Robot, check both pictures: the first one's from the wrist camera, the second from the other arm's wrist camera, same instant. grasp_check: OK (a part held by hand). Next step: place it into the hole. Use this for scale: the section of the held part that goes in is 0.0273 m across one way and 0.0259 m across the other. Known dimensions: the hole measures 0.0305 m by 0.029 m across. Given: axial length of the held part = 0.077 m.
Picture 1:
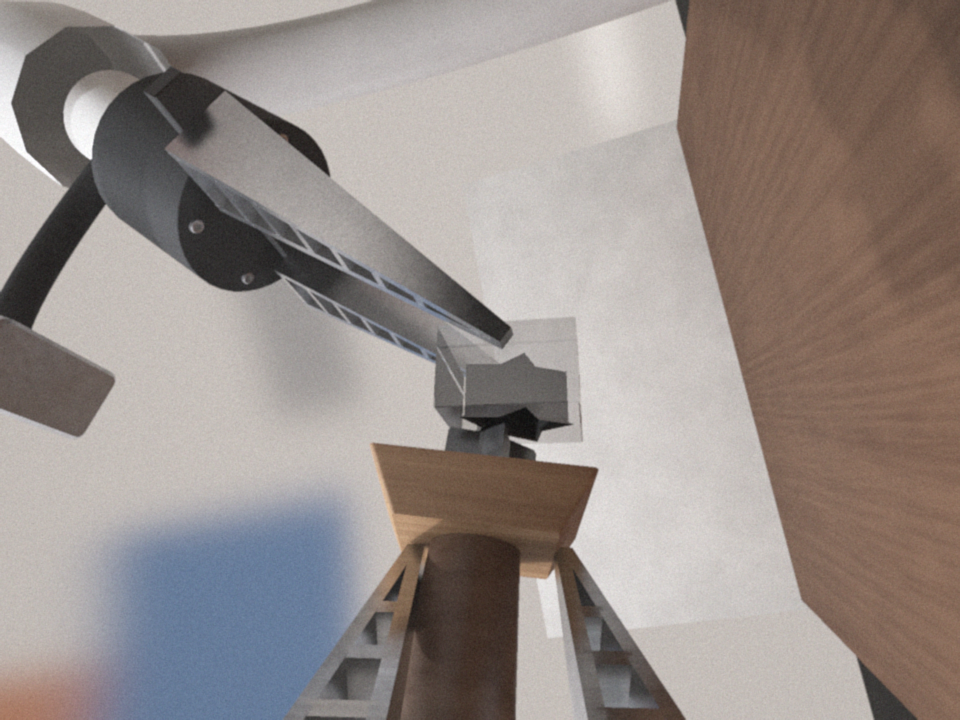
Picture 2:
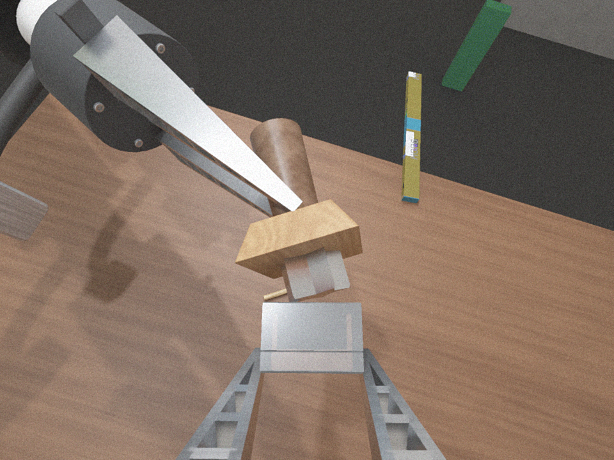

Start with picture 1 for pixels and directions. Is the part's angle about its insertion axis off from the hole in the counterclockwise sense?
No.
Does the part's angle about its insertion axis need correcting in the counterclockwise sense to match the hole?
Yes.
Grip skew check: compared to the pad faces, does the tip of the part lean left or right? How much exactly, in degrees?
Right, 5.5 degrees
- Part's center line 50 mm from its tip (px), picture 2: (289, 187)
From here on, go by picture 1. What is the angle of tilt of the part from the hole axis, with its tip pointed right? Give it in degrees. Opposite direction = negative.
5.3
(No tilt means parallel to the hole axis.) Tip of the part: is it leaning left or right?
Right.
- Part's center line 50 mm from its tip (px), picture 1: (465, 620)
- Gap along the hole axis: 4.5 mm
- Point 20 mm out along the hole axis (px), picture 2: (312, 263)
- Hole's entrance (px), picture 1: (513, 426)
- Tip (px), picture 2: (318, 295)
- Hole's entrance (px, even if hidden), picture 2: (311, 308)
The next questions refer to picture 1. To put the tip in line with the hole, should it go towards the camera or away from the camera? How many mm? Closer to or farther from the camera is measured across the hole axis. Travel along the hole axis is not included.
Towards, 3.9 mm
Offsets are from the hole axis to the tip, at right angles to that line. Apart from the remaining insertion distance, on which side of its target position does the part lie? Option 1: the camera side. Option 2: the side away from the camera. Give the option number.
2
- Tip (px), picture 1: (488, 444)
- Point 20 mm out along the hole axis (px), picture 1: (513, 494)
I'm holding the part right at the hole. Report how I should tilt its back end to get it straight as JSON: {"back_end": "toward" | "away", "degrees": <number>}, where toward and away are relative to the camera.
{"back_end": "away", "degrees": 14.6}
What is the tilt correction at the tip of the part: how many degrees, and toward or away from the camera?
14.6° toward the camera
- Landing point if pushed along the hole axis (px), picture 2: (318, 306)
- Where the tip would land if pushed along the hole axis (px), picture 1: (488, 430)
